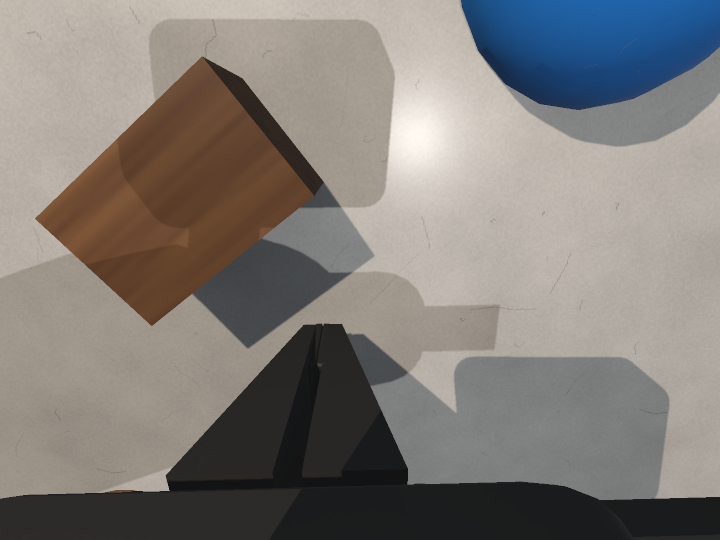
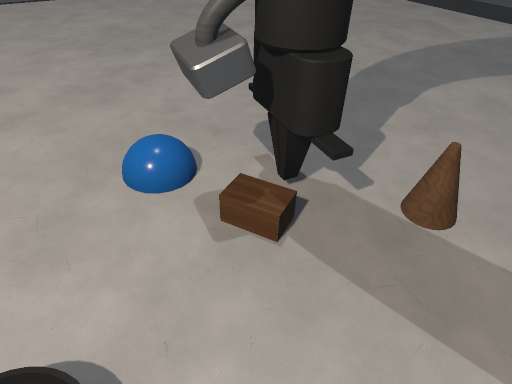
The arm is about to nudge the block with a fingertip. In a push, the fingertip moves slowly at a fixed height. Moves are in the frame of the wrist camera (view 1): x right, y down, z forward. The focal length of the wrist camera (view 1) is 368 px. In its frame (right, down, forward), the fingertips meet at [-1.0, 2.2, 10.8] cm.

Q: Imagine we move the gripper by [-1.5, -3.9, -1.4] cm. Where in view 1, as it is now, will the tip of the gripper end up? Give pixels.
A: [260, 200]

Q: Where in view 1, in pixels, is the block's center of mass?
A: [198, 197]

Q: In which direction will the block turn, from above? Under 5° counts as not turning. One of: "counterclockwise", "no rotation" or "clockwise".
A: counterclockwise
